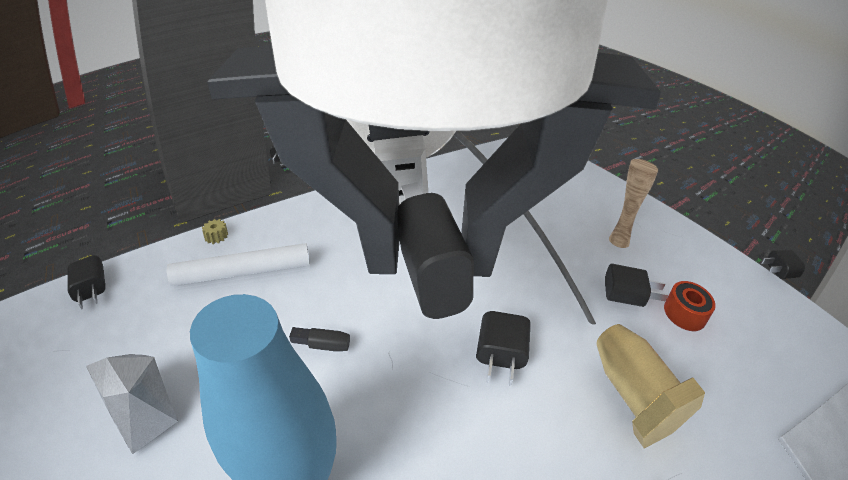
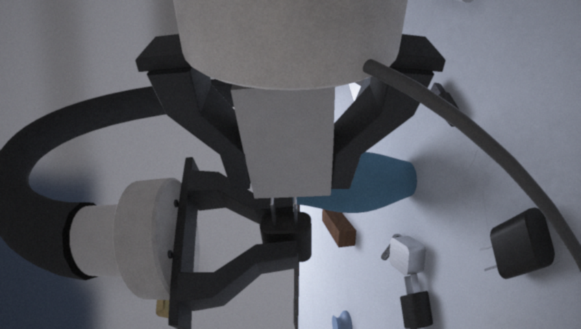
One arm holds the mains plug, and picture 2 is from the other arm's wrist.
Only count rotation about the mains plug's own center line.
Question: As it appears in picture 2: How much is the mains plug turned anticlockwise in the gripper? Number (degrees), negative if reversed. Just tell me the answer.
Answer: -5.0
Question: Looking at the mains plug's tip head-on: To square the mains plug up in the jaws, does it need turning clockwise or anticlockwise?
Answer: anticlockwise
